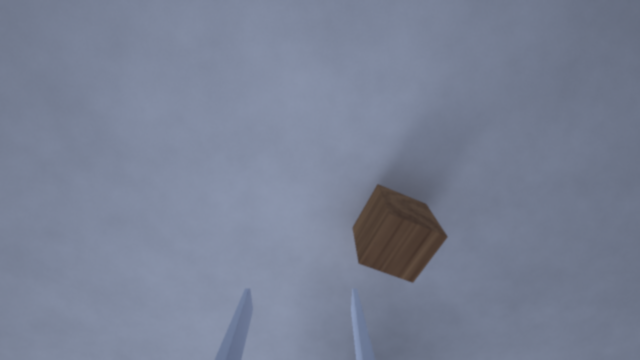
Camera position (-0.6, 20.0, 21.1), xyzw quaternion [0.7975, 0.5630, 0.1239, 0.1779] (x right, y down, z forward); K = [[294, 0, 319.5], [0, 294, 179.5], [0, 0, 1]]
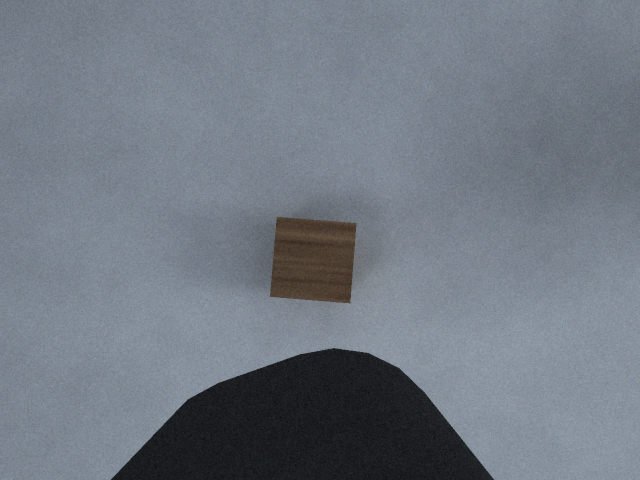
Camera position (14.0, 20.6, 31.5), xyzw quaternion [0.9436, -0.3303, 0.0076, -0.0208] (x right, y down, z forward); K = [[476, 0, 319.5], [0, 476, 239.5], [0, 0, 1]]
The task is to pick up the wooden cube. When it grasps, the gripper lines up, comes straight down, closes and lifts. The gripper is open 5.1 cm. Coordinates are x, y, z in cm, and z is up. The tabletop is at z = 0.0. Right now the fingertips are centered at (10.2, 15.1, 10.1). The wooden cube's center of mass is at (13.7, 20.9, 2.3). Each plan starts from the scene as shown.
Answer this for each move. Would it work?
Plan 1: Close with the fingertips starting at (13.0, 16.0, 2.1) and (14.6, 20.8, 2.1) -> No
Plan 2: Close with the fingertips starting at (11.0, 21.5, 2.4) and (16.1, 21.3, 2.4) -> No
